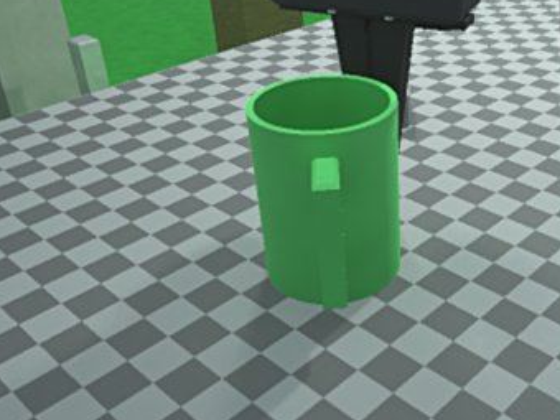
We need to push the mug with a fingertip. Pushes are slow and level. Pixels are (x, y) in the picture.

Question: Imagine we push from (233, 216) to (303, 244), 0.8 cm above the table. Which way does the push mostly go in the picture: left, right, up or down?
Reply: right

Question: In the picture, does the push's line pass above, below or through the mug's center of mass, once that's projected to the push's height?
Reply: Through it

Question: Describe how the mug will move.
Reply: It slides along with almost no turn.
